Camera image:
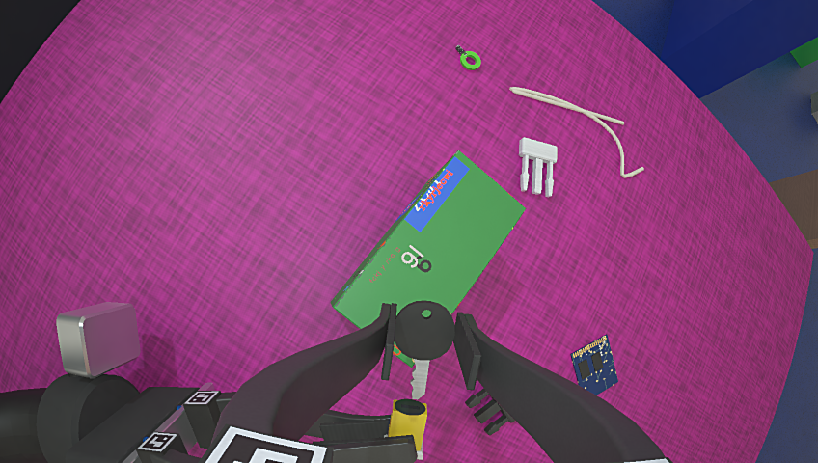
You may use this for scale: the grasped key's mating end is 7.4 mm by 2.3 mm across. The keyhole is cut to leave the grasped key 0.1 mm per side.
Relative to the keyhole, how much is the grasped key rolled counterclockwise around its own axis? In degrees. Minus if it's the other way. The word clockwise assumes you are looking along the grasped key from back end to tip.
0
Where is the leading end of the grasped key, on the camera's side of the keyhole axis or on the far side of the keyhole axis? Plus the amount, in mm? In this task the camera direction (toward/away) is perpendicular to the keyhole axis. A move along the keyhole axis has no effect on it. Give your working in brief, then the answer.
Tip at (415, 398), keyhole at (410, 407)
Gap along the axis ≈ 3.5 mm
Pushed straight in, it lands at (413, 405)
Its miss has a component of 2.5 px away from the camera
Scale that way ≈ 1.17 px/mm
Offset = 2.5 / 1.17 = 2.1 mm
Final answer: 2.1 mm to the far side
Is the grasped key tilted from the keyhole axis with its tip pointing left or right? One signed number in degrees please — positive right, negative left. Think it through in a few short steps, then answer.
Tip at (415, 398)
30 mm back along its center line: (424, 332)
If it were straight, that would be at (426, 333)
The difference has a component of 2.5 px left
At about 2.51 px/mm, that's 2.5 / 2.51 = 1.0 mm
Its back end leans asin(1.0 / 30) = 2° that way, so its tip points right
Final answer: 2
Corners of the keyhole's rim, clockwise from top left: (401, 404), (419, 406), (419, 409), (401, 407)
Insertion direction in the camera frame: [-0.14, 0.98, 0.12]
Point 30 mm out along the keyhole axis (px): (421, 342)
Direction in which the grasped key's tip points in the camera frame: [-0.11, 0.99, 0.09]
